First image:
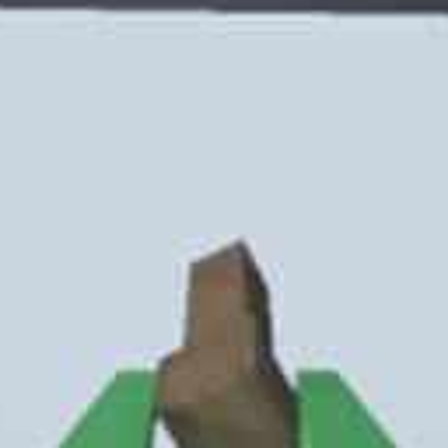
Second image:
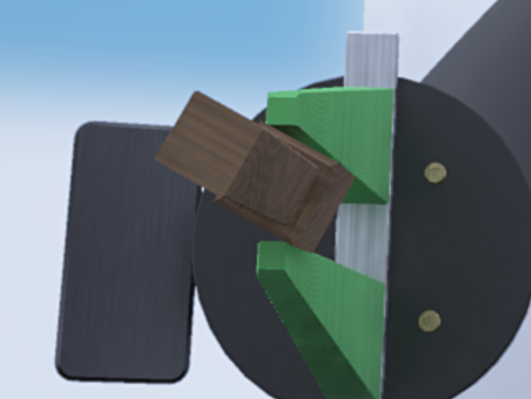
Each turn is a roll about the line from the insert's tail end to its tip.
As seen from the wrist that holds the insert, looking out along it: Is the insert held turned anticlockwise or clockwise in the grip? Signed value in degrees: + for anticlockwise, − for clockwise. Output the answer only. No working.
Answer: +27
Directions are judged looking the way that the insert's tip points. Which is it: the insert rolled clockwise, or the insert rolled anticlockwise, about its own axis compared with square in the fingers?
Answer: anticlockwise
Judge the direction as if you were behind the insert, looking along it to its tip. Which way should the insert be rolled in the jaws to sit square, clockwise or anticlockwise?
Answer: clockwise
